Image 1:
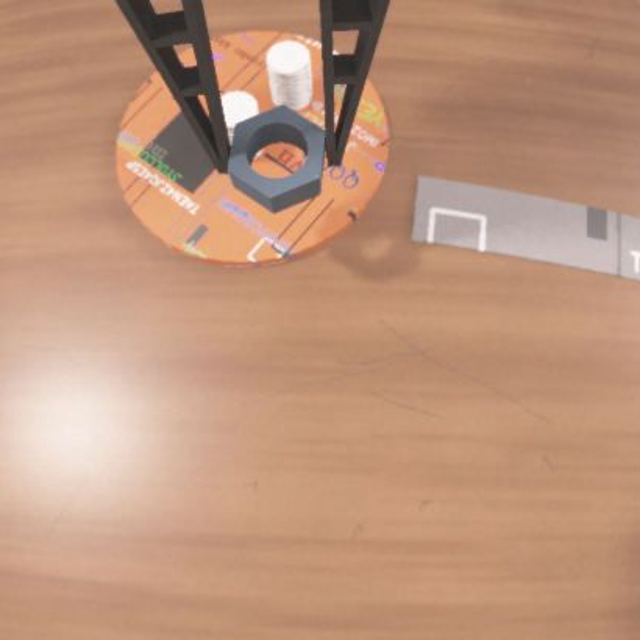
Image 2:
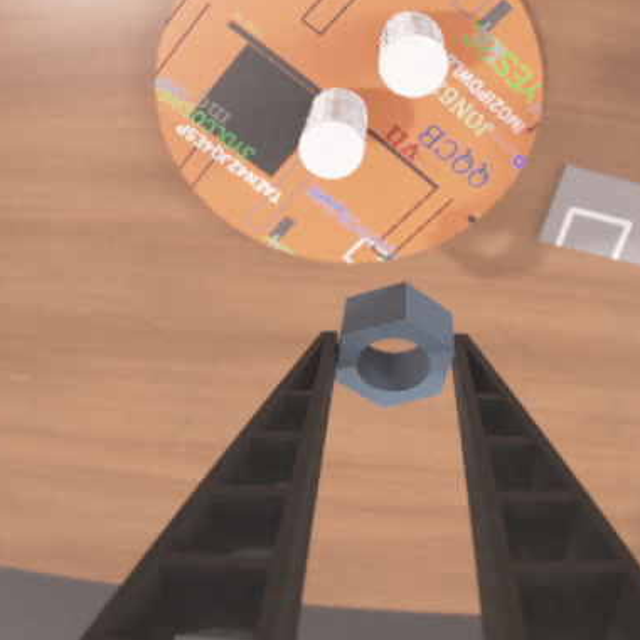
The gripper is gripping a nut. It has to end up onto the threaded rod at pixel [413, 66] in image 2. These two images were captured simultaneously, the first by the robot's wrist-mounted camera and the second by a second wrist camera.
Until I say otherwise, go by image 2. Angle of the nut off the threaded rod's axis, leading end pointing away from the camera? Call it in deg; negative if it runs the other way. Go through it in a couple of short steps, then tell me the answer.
If it were straight, the nut would be seen about 37° from end-on
It's seen about 42° from end-on
Its tail end leans 42 - 37 = 5° further from the camera, so its leading end points nearer to the camera
Answer: -5

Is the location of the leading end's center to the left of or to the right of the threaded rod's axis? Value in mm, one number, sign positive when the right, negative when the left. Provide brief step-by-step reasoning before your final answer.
Leading end at (393, 327), threaded rod at (413, 66)
Gap along the axis ≈ 15.8 mm
Pushed straight on, it lands at (394, 280)
Its miss has a component of 19.9 px to the left
Scale that way ≈ 5.43 px/mm
Offset = 19.9 / 5.43 = 3.7 mm
Answer: -3.7

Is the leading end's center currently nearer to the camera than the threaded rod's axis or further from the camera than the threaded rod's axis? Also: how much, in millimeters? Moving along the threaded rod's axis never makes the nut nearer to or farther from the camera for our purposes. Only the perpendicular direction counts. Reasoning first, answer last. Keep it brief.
Image 2: leading end at (393, 327), threaded rod at (413, 66)
Image 1: leading end at (280, 168), threaded rod at (287, 56)
Let g be the gap along the axis, d the offset away from image 2's camera, and s the offset to the right in image 2
s ≈ -3.7 mm
In image 2 it looks 46.6 mm out along the axis: 0.28 g + 0.96 d + 0.05 s = 46.6
In image 1 it looks -25.0 mm out along the axis: 0.62 g - 0.79 d - 0.01 s = -25.0
Solving: g = 15.8 mm, d = 44.1 mm
Answer: further, 44.1 mm

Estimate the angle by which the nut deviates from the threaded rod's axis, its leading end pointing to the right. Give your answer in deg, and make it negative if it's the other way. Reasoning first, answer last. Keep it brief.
Leading end at (393, 327)
10 mm back along its center line: (393, 365)
If it were straight, that would be at (393, 361)
The difference has a component of 0.1 px to the right
At about 5.77 px/mm, that's 0.1 / 5.77 = 0.0 mm
Its tail end leans asin(0.0 / 10) = 0° that way
Answer: 0

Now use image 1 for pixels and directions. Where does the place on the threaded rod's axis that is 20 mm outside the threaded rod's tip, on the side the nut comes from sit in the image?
(282, 9)

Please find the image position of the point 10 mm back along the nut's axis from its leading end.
(276, 150)

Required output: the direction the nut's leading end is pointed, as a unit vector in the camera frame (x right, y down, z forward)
[0.05, 0.03, 1.00]

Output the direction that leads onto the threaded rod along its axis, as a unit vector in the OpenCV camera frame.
[0.05, 0.11, 0.99]

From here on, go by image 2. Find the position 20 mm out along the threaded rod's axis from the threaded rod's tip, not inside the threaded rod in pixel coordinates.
(415, 103)

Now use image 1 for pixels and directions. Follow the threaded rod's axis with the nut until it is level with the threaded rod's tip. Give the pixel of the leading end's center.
(285, 198)

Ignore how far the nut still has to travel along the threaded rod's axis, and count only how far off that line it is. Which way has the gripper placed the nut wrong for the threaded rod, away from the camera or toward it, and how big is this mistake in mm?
Toward the camera, 44.0 mm.

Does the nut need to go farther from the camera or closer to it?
Farther from the camera, by 44.0 mm.

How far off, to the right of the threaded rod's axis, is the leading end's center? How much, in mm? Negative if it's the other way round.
-5.4

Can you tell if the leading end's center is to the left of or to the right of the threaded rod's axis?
left
